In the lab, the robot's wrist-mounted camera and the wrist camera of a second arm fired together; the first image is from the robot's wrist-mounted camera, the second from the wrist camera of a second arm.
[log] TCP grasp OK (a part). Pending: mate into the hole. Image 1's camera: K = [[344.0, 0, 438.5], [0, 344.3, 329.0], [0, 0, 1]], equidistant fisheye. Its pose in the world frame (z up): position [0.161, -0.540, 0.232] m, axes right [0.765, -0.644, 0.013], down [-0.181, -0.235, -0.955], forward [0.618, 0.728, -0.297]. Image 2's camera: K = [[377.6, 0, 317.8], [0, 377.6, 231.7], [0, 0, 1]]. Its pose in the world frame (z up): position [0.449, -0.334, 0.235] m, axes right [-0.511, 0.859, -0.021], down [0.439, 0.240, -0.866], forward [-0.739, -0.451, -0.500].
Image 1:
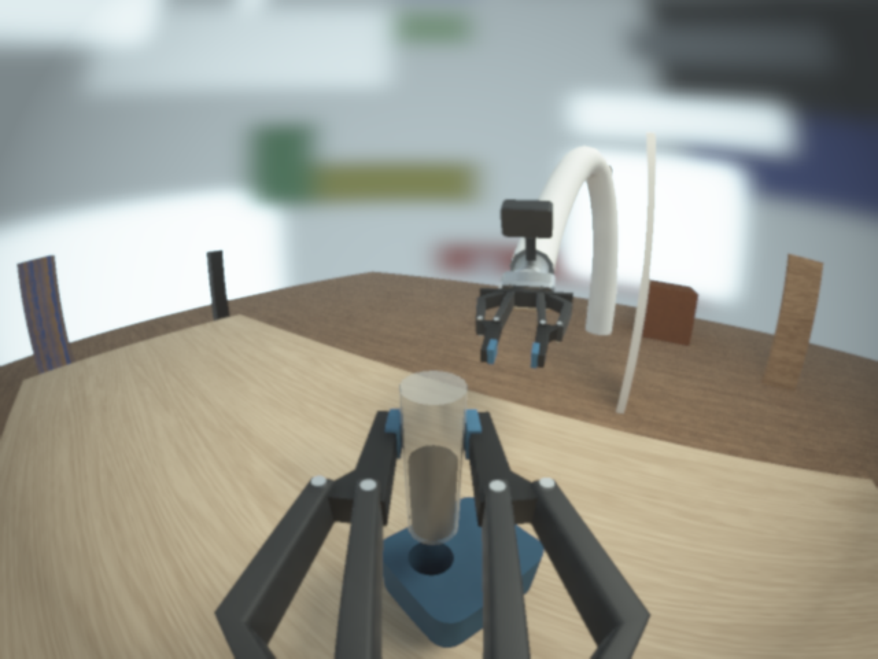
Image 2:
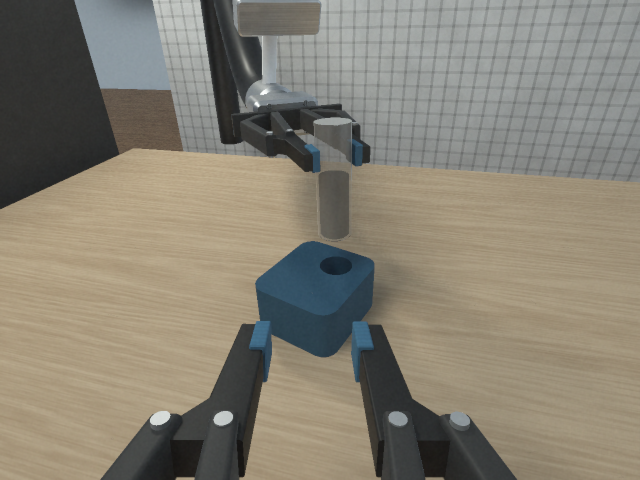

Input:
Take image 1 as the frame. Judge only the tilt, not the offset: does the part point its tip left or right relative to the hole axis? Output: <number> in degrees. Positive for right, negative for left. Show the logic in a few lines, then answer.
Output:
Tip at x=432, y=526
50 mm back along its center line: x=433, y=453
If it were straight, that would be at x=433, y=450
The difference has a component of 0.4 px left
At about 2.42 px/mm, that's 0.4 / 2.42 = 0.2 mm
Its tail end leans asin(0.2 / 50) = 0° that way
=> 0

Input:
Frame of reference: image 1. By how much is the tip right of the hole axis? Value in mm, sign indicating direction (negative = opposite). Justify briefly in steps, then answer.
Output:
Tip at x=432, y=526, hole at x=430, y=557
Gap along the axis ≈ 28.6 mm
Pushed straight in, it lands at x=432, y=557
Its miss has a component of 1.9 px right
Scale that way ≈ 1.82 px/mm
Offset = 1.9 / 1.82 = 1.0 mm
=> 1.0

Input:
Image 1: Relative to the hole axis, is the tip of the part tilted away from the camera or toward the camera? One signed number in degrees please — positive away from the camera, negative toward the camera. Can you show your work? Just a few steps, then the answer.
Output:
Tip at x=432, y=526
50 mm back along its center line: x=433, y=453
If it were straight, that would be at x=433, y=450
The difference has a component of 3.8 px toward the camera
At about 1.45 px/mm, that's 3.8 / 1.45 = 2.6 mm
Its tail end leans asin(2.6 / 50) = 3° that way, so its tip points away from the camera
=> 3
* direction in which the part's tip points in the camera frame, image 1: [-0.01, 0.94, 0.35]
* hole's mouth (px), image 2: x=335, y=265
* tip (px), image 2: x=334, y=234
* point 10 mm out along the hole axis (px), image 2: x=336, y=254
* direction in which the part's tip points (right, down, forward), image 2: [0.04, 0.89, 0.46]
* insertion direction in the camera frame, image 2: [0.02, 0.87, 0.50]
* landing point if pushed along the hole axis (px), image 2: x=334, y=265

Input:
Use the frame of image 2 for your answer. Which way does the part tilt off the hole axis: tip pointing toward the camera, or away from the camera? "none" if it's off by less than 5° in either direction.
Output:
none

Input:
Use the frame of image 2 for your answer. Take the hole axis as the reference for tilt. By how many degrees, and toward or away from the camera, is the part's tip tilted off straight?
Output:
3 degrees, toward the camera.
